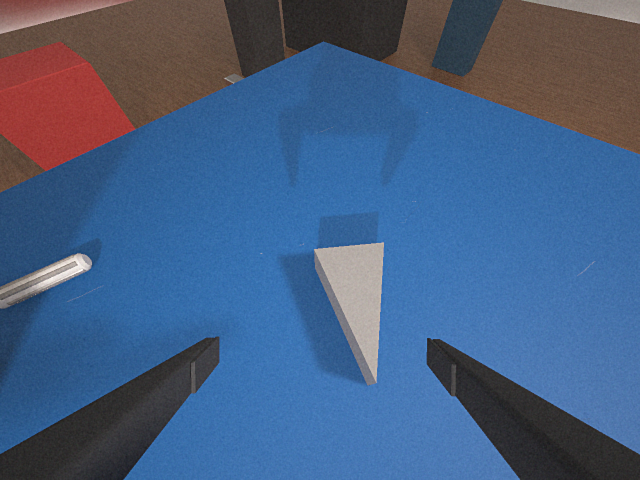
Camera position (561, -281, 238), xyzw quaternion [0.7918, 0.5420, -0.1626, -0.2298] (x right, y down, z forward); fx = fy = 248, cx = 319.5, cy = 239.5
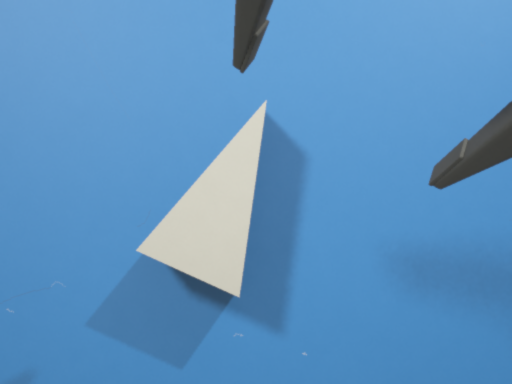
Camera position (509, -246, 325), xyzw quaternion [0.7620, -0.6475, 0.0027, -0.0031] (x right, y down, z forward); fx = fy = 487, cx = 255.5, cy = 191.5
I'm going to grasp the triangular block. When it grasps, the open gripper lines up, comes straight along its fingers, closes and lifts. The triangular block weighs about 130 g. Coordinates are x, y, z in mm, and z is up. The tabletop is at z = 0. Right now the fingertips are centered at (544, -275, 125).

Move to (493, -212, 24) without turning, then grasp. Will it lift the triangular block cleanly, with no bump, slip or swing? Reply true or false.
true

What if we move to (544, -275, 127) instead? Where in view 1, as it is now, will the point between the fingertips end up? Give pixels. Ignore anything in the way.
(322, 349)

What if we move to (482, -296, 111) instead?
(250, 259)

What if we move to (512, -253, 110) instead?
(337, 280)

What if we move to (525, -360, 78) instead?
(167, 388)

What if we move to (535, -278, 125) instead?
(307, 330)

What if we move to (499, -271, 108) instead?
(299, 272)

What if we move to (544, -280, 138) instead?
(309, 349)

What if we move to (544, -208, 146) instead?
(478, 275)
